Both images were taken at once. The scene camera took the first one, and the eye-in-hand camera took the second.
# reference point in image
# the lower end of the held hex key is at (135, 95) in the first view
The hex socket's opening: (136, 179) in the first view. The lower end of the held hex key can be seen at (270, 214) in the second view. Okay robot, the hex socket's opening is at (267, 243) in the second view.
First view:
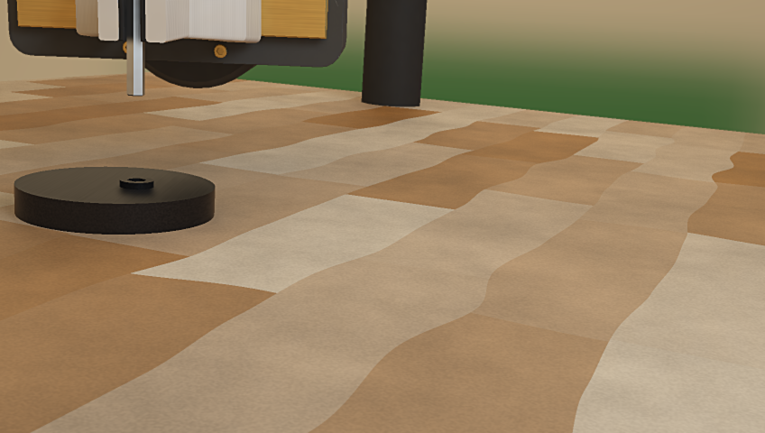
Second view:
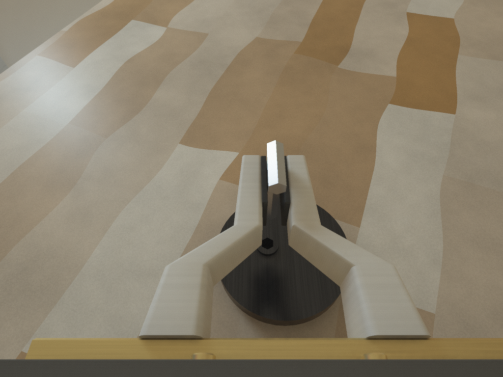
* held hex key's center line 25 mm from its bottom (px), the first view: (135, 15)
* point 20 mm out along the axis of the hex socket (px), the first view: (137, 118)
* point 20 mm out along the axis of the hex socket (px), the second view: (268, 222)
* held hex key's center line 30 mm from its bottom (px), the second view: (274, 168)
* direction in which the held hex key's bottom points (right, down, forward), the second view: [0.01, 0.57, 0.82]
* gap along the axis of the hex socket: 27 mm
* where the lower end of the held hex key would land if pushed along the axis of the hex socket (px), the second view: (269, 243)
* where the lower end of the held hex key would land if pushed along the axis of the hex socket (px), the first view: (134, 179)
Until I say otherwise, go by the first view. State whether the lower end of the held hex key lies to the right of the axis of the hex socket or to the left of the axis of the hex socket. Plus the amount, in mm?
left, 1 mm
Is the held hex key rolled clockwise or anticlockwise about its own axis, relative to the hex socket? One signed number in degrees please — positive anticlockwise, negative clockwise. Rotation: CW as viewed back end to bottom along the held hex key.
0.0
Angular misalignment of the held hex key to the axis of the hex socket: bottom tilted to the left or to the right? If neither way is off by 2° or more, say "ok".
ok
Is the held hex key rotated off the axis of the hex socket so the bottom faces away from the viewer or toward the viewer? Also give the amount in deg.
toward, 1.0°
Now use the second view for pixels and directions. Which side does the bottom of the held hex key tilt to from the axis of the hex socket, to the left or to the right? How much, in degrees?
left, 1.2°
